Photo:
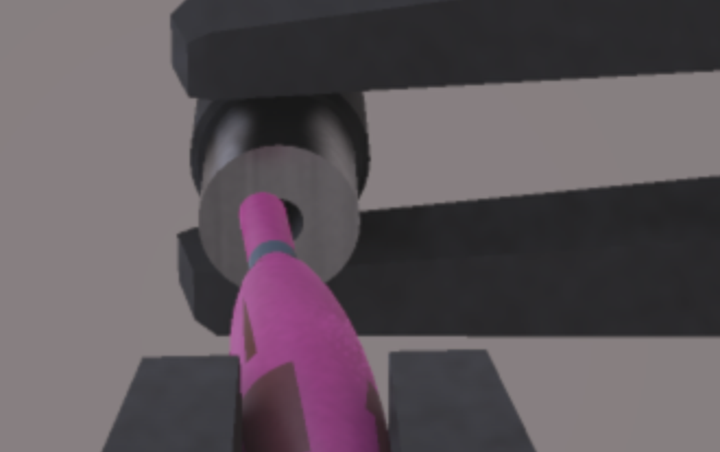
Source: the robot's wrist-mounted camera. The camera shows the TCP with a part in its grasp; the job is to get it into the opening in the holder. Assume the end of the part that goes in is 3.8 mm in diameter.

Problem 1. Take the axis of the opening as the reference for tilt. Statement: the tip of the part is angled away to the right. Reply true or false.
false
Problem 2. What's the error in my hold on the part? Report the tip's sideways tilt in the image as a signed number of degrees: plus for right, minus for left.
-6°
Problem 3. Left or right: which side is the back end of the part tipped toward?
Right
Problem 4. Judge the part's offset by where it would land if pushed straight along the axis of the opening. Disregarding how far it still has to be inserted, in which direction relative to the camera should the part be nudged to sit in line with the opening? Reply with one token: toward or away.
away
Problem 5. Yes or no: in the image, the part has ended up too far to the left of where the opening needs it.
Yes
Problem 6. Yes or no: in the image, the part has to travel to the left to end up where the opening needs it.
No
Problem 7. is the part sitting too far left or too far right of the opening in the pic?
too far left
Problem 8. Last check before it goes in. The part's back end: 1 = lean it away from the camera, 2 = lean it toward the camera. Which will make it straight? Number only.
2
